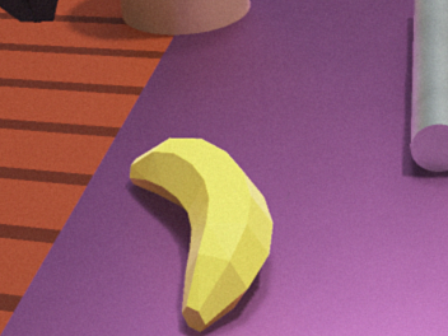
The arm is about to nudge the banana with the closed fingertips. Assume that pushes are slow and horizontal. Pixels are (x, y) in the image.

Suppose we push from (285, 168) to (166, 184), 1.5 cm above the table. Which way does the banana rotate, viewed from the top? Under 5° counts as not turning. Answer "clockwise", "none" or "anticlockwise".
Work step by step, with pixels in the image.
In the image, it goes mostly left.
The center of mass is at (211, 210).
The push's line passes above the center of mass.
Pushing left, above the center of mass, turns it counterclockwise.
Answer: anticlockwise
